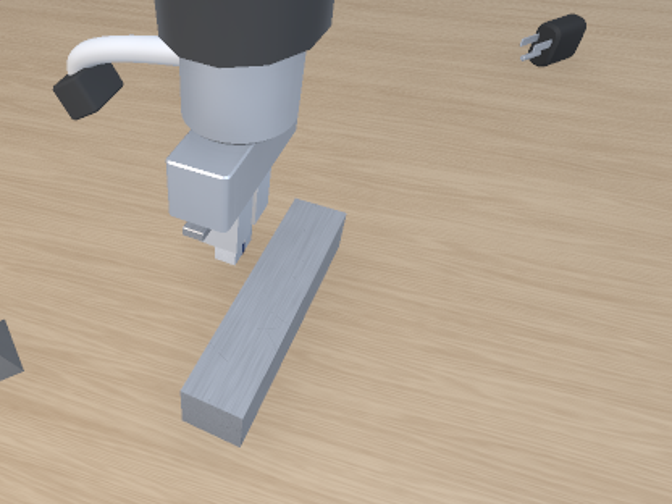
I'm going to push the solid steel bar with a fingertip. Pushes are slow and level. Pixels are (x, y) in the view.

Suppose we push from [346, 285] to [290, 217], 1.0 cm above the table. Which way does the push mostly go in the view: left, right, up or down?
up

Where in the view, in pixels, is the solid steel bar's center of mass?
[270, 308]

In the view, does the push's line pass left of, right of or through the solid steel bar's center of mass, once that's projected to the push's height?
Right of it

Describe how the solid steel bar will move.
It slides, and turns counterclockwise by about 25° (seen from above).
